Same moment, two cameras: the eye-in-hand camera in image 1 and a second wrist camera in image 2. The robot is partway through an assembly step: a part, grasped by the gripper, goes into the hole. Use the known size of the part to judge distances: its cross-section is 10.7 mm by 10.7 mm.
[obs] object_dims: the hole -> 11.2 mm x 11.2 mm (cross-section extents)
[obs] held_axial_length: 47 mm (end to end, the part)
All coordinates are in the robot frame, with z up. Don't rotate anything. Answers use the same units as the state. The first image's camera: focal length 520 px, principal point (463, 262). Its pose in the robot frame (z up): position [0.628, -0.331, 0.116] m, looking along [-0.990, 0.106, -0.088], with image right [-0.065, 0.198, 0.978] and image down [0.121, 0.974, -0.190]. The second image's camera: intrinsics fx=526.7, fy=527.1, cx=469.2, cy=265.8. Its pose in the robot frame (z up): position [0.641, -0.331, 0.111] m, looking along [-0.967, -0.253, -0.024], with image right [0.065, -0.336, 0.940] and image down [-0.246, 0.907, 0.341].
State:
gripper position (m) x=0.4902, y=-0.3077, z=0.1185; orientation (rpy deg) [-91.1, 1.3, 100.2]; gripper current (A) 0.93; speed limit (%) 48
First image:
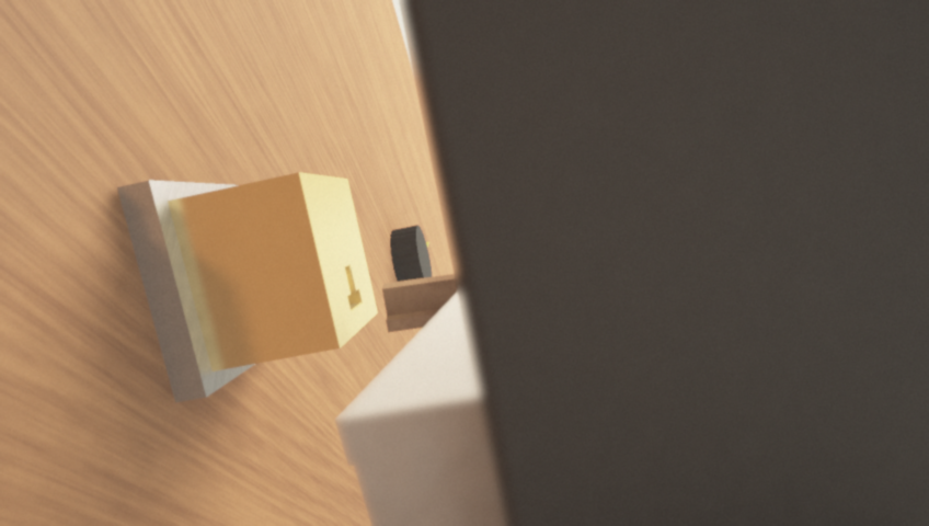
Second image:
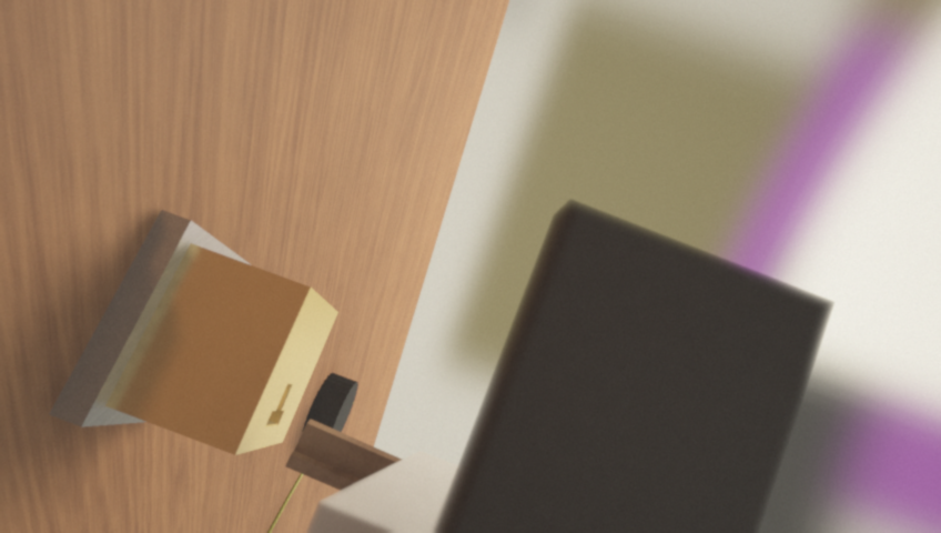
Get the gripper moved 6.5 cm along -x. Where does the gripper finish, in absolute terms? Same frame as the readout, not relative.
x=0.4252, y=-0.3077, z=0.1185
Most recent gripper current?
0.93 A
